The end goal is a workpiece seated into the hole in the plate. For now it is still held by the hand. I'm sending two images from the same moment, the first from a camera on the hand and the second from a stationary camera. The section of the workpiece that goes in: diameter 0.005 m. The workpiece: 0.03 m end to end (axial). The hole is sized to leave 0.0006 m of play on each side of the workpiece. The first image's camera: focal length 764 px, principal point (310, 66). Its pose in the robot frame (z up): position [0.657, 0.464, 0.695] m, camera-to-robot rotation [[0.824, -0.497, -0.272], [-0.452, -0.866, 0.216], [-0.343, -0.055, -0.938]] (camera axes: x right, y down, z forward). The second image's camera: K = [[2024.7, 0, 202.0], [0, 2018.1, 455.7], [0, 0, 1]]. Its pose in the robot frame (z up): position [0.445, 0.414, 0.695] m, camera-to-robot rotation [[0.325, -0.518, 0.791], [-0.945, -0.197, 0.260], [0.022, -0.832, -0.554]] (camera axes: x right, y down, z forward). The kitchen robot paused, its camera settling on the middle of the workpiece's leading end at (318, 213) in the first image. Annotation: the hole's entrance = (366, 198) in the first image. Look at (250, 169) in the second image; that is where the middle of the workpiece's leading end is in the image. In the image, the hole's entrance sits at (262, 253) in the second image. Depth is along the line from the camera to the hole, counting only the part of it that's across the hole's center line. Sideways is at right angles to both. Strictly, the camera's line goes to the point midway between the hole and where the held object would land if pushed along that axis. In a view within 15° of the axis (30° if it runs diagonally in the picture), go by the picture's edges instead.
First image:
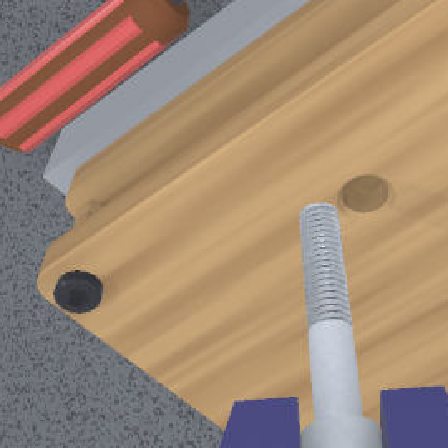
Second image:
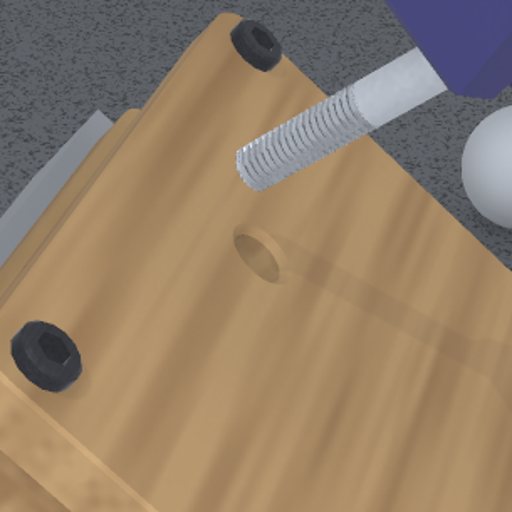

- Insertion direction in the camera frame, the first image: [-0.05, -0.49, 0.87]
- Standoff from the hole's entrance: 7.8 mm
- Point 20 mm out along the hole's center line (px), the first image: (387, 312)
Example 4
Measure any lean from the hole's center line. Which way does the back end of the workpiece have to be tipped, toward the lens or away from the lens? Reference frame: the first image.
Toward the lens
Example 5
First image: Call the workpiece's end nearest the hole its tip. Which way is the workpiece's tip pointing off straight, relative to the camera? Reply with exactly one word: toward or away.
toward
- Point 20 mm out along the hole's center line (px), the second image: (392, 134)
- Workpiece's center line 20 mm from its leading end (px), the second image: (406, 82)
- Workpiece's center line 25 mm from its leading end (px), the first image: (338, 421)
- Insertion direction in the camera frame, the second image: [-0.63, 0.54, 0.56]
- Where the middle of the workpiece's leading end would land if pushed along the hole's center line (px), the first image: (315, 174)
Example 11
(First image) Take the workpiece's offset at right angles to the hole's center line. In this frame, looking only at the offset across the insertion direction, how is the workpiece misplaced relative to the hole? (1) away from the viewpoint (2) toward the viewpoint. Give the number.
2
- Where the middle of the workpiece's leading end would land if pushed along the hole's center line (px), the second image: (201, 216)
